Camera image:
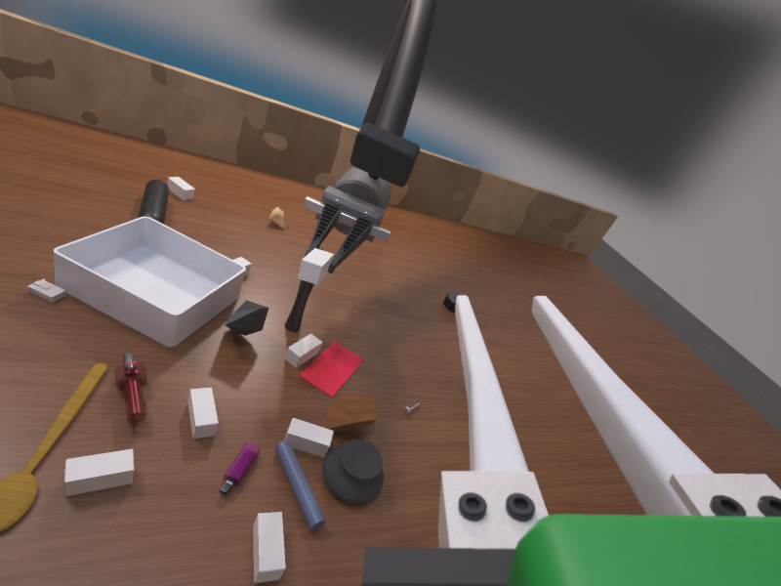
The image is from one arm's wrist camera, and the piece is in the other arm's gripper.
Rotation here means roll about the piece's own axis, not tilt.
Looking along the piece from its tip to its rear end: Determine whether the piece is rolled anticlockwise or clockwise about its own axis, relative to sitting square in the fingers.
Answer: anticlockwise
